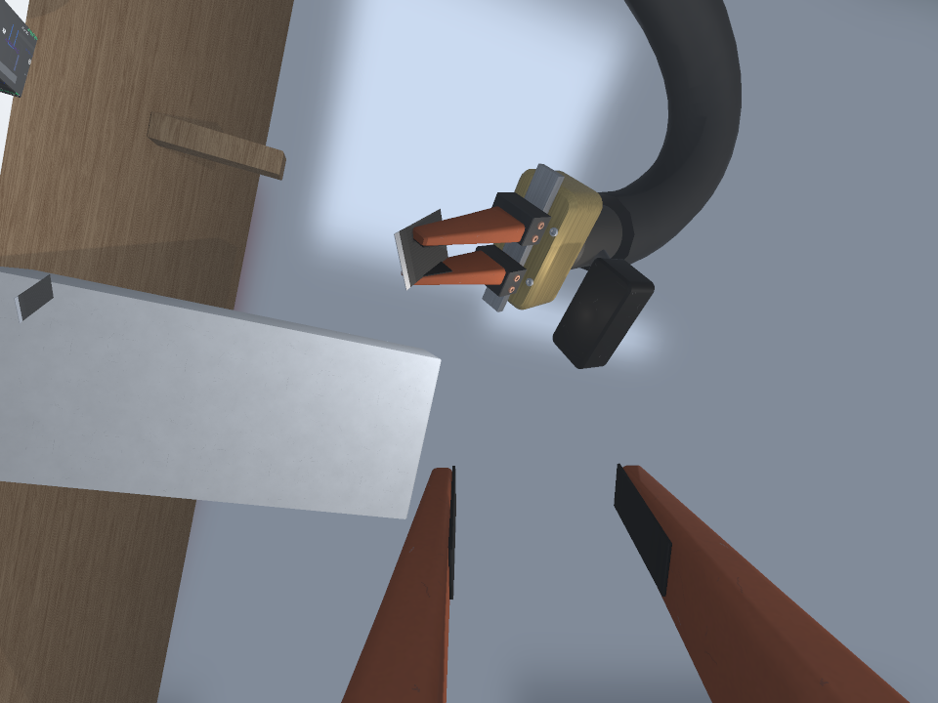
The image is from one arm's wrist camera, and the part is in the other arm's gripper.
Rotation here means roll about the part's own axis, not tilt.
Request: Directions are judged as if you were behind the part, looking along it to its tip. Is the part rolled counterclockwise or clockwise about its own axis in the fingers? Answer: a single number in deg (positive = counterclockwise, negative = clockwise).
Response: -29
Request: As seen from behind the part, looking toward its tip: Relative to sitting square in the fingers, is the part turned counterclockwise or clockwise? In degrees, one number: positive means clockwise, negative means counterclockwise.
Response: +29
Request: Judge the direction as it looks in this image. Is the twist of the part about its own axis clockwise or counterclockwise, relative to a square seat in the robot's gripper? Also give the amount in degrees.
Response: counterclockwise, 29°
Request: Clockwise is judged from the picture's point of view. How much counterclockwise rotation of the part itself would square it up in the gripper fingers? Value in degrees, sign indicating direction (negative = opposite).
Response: -29
